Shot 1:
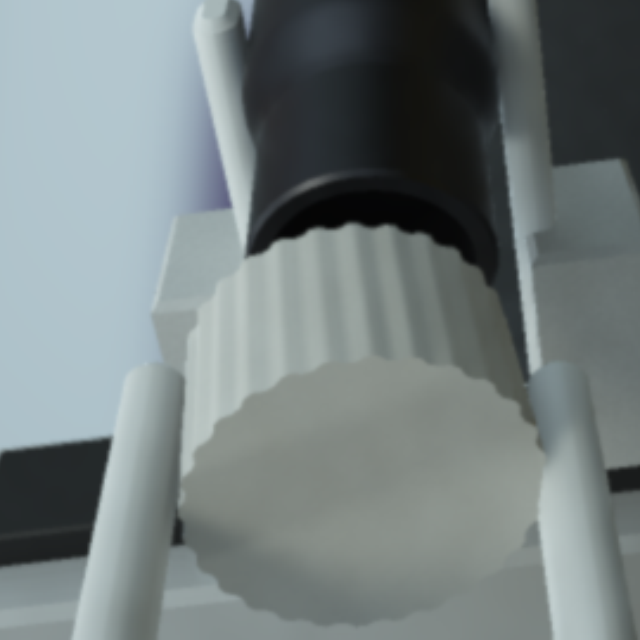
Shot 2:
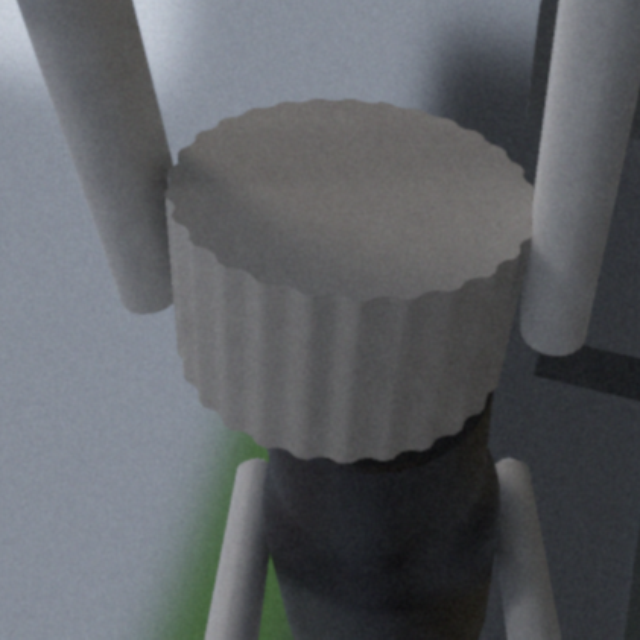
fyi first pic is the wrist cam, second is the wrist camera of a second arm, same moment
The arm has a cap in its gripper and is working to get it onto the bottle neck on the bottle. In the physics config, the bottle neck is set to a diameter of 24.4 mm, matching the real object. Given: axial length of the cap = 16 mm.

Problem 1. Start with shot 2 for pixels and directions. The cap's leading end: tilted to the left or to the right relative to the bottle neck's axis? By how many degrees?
7° left
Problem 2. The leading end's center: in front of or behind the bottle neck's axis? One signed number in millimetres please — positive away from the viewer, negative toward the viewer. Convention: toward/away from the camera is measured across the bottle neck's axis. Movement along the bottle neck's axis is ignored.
-2
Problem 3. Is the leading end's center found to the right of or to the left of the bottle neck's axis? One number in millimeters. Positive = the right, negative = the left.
-3
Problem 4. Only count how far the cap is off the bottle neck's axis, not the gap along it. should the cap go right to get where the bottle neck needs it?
yes
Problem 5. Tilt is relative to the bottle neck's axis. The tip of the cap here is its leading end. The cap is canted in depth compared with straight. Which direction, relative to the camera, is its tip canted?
Toward the camera
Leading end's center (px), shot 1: (349, 356)
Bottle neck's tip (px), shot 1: (372, 267)
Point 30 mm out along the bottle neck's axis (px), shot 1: (373, 566)
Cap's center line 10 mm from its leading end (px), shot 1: (358, 439)
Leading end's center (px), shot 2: (342, 330)
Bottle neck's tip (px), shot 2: (373, 361)
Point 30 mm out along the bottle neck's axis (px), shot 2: (359, 113)
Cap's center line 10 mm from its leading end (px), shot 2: (350, 242)
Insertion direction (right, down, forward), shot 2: [0.03, 0.75, 0.66]
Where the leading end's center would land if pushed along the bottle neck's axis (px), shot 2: (347, 383)
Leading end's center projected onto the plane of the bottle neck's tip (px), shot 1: (350, 289)
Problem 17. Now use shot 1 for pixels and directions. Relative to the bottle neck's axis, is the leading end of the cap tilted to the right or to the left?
Left
